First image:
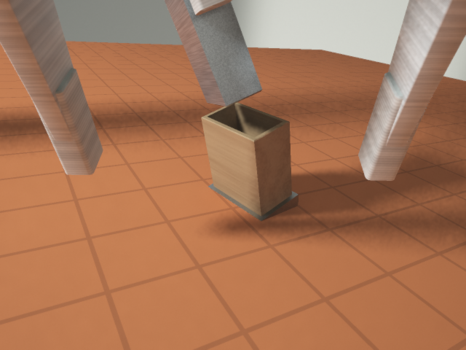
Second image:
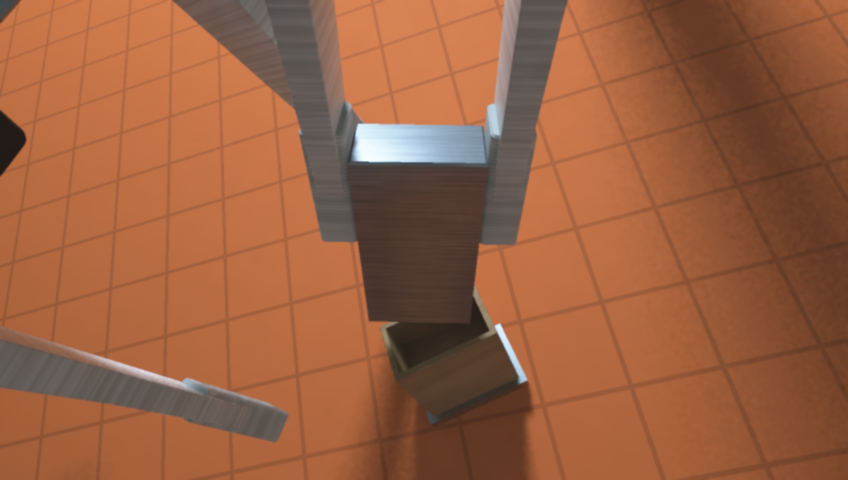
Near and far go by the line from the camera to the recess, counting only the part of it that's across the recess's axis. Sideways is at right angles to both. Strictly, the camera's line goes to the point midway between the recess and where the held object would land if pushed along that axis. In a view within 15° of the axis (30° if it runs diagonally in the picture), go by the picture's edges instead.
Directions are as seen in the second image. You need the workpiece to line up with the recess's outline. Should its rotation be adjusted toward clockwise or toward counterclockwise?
It should be adjusted toward counterclockwise.
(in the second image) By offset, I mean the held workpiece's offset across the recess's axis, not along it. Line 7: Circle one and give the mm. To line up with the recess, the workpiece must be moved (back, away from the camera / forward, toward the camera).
Forward, toward the camera, 5 mm
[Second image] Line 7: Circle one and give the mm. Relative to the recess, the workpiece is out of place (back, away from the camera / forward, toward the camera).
Back, away from the camera, 5 mm
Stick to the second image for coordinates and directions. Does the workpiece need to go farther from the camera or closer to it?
Closer to the camera, by 5 mm.
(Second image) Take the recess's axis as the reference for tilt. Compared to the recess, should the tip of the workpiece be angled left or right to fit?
Right.
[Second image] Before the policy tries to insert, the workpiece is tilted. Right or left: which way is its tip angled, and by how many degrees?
Left, 20 degrees
